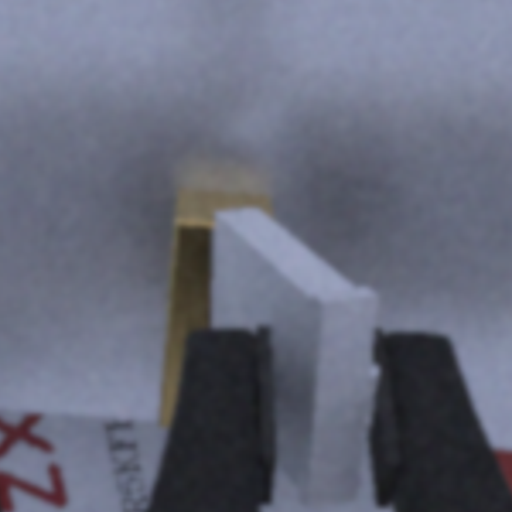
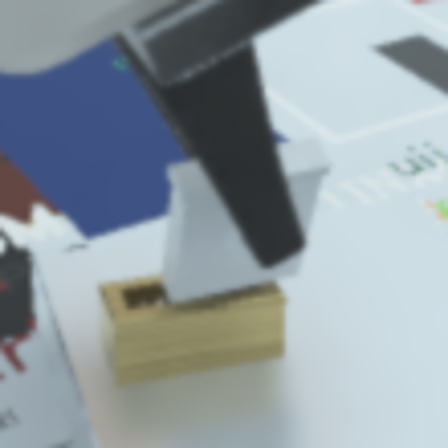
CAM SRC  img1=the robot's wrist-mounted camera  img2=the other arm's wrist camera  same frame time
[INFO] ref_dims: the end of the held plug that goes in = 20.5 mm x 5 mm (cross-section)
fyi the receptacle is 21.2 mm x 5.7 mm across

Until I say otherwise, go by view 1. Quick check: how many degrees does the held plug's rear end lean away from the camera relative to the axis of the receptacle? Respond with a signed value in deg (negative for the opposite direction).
2
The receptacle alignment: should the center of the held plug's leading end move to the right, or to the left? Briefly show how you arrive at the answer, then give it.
Leading end at (231, 294), receptacle at (214, 332)
Gap along the axis ≈ 1.8 mm
Pushed straight in, it lands at (231, 288)
Its miss has a component of 18.1 px to the right
Scale that way ≈ 8.69 px/mm
Offset = 18.1 / 8.69 = 2.1 mm
Answer: Left
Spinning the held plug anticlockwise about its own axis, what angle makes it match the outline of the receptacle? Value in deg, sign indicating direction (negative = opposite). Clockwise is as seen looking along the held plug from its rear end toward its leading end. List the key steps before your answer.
Across its leading end, its midline runs from (210, 297) to (251, 291)
Matched to the receptacle, that would run from (210, 295) to (251, 292)
So it's rolled about 4° anticlockwise
Answer: -4
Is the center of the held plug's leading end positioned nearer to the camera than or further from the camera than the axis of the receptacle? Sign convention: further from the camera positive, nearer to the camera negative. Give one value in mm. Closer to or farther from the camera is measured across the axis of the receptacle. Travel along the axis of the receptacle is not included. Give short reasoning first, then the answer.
View 1: leading end at (231, 294), receptacle at (214, 332)
View 2: leading end at (229, 277), receptacle at (191, 288)
Let g be the gap along the axis, d the offset away from view 1's camera, and s the offset to the right in view 1
s ≈ 2.1 mm
In view 1 it looks -4.3 mm out along the axis: 0.43 g + 0.9 d - 0.02 s = -4.3
In view 2 it looks 1.6 mm out along the axis: 0.83 g - 0.21 d - 0.52 s = 1.6
Solving: g = 1.8 mm, d = -5.6 mm
Answer: -5.6
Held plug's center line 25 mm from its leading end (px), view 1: (333, 398)
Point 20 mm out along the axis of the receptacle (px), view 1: (215, 417)
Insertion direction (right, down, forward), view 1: [0.00, -0.38, 0.93]
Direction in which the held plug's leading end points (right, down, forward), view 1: [-0.37, -0.38, 0.85]
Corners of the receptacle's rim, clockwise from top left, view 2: (119, 289), (251, 267), (263, 287), (127, 309)
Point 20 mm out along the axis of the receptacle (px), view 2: (189, 174)
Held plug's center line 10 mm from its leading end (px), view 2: (237, 237)
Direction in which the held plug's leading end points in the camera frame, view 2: [-0.08, 0.67, 0.74]
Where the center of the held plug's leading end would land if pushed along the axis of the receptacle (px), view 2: (229, 287)
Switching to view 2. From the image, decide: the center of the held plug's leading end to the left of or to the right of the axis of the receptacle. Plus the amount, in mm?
Right, 5.9 mm
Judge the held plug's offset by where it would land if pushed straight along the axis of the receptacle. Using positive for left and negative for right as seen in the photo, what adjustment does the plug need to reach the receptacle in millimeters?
+5.9 mm
